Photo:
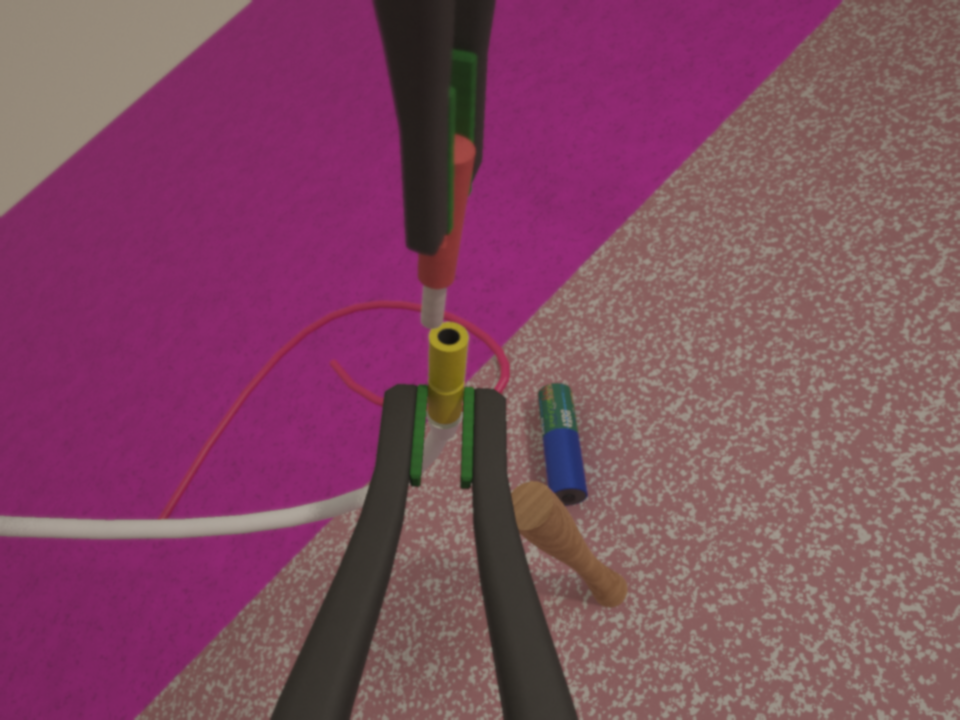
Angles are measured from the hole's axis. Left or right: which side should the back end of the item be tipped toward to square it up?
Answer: Left
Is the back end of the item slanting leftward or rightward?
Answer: It slants rightward.
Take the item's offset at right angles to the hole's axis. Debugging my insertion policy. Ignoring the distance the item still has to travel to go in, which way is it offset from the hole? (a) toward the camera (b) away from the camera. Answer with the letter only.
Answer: a
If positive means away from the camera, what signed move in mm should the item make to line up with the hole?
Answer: +2.9 mm
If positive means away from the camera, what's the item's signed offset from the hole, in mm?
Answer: -2.9 mm
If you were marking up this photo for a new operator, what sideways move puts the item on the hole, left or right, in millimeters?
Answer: Right, 3.1 mm
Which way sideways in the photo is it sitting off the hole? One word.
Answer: left
